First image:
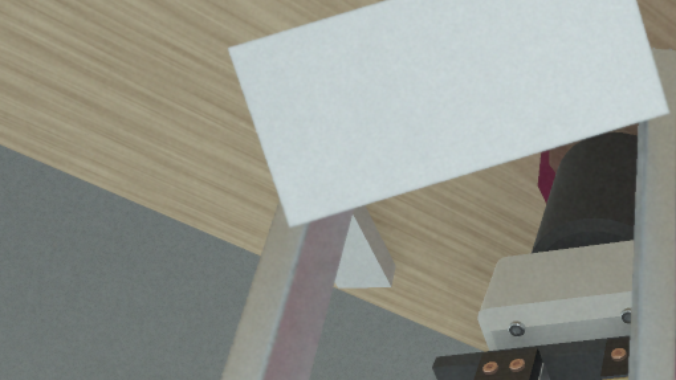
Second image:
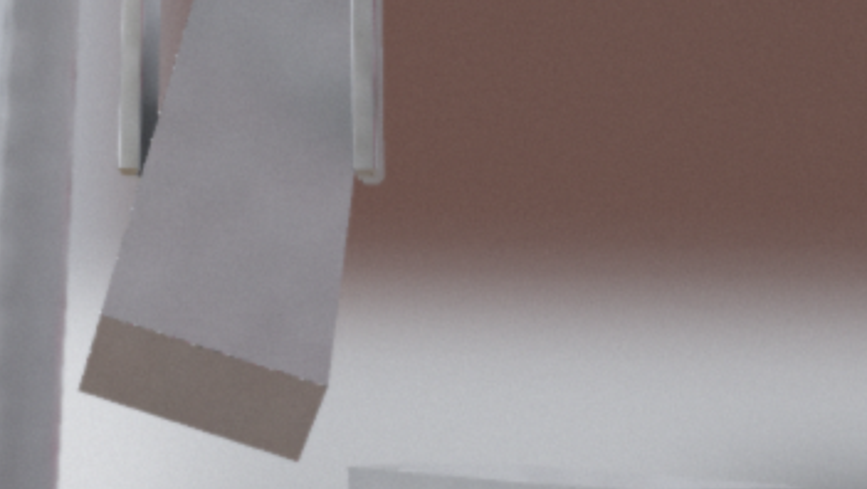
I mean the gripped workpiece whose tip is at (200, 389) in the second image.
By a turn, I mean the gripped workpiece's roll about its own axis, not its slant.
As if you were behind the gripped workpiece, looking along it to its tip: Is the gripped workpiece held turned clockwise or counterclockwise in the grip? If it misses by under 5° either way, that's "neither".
counterclockwise

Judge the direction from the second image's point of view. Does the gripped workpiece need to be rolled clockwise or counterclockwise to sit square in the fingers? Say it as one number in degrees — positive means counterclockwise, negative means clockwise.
21

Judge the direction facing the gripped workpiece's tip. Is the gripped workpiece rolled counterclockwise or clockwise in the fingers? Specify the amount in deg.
clockwise, 21°
